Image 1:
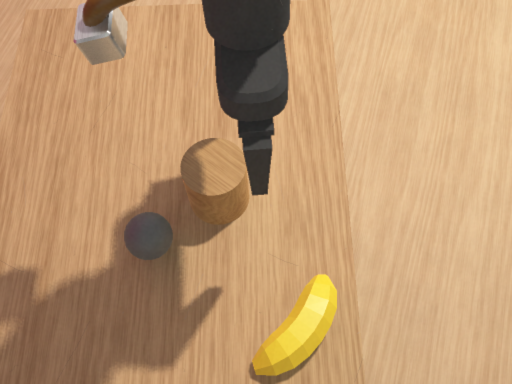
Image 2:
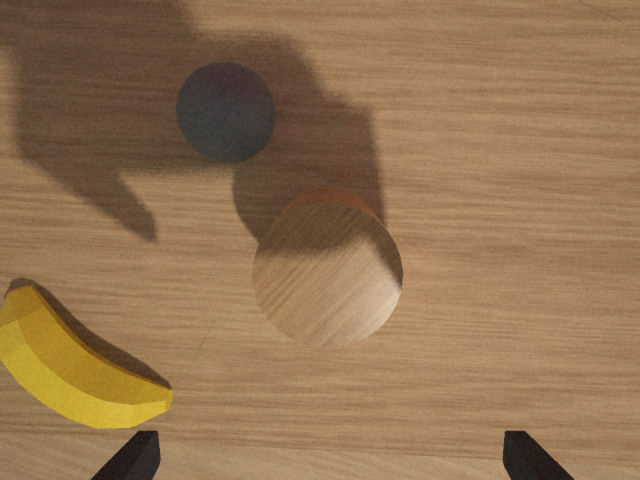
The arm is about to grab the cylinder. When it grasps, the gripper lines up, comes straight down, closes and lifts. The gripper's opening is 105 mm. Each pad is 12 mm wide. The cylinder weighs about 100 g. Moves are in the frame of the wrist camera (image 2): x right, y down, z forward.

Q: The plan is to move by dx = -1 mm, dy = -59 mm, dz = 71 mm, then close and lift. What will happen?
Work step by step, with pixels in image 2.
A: Open fingertips: [213, 247] and [437, 245]
Their height above the table: 29 mm
Way in: clear.
The fingers overlap it by 34 mm from their tips.
Width at the pads: 58 mm
Once gripped, the pads press on it head-on.
Weight: about 100 g
Center of mass: [327, 257], 5 mm horizontally from the middle of where it's gripped
The pads can hold that.
Answer: It's held firmly, and lifts cleanly.

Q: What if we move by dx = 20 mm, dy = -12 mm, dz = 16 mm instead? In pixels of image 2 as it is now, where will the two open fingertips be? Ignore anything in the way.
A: [235, 388] and [541, 388]
